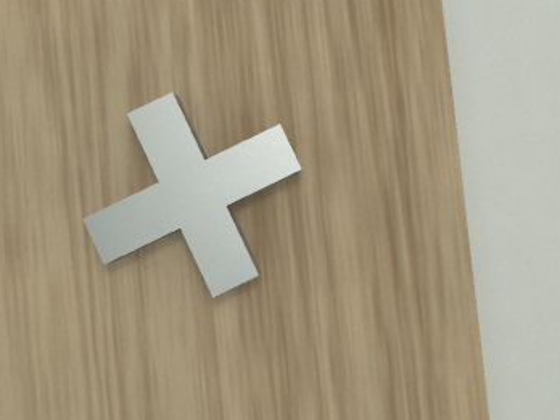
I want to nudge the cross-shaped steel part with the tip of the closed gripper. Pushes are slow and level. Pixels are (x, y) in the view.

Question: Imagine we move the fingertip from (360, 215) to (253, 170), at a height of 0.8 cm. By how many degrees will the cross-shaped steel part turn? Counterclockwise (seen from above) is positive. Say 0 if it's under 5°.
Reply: 21

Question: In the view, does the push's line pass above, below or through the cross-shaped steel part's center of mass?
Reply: Above it
